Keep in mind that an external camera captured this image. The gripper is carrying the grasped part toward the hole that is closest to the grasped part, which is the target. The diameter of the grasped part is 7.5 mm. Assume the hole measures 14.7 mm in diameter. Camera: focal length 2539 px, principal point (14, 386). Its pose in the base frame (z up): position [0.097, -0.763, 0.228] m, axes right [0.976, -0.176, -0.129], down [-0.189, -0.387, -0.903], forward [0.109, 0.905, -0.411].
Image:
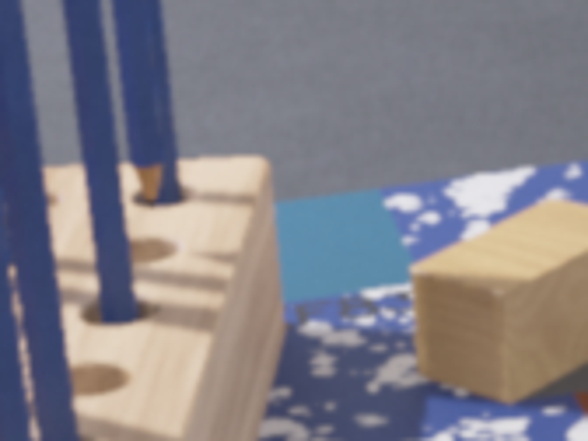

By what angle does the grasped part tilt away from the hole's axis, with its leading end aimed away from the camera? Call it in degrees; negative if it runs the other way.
0
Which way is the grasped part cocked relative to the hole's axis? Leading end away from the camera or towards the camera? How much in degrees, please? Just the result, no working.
0°
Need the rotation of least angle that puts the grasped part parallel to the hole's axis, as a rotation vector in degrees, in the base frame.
[0, 0, 0]
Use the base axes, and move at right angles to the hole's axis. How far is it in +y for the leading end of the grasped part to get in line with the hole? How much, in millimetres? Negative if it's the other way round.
+1.4
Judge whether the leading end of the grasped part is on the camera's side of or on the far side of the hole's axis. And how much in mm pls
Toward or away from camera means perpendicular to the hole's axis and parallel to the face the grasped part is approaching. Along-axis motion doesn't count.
Camera's side, 0.9 mm
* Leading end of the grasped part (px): (152, 209)
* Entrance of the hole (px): (143, 249)
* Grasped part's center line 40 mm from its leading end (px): (131, 16)
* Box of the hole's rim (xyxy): [107, 235, 180, 263]
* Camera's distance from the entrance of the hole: 51.2 cm
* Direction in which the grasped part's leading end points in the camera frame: [0.12, 0.90, 0.41]
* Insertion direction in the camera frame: [0.13, 0.90, 0.41]
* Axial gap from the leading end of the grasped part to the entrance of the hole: 8.7 mm
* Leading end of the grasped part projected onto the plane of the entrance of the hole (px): (156, 249)
